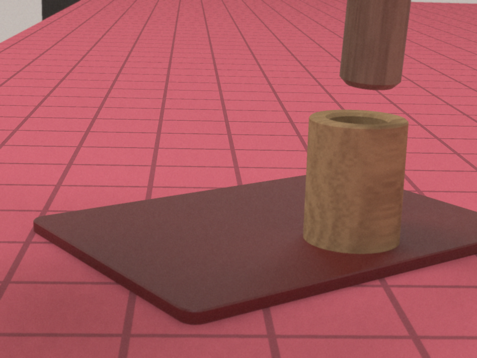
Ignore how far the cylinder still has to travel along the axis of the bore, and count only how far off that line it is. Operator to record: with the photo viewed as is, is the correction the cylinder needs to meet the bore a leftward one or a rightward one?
Leftward

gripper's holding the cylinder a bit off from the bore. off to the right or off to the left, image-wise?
to the right

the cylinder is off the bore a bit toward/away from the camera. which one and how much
toward, 10.1 mm

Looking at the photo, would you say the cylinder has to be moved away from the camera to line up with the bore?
Yes

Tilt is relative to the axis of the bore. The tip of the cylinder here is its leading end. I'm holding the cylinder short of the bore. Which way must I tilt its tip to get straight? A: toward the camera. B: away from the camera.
A

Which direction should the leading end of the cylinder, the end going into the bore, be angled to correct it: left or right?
right

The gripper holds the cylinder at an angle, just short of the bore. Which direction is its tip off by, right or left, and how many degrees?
Left, 3 degrees
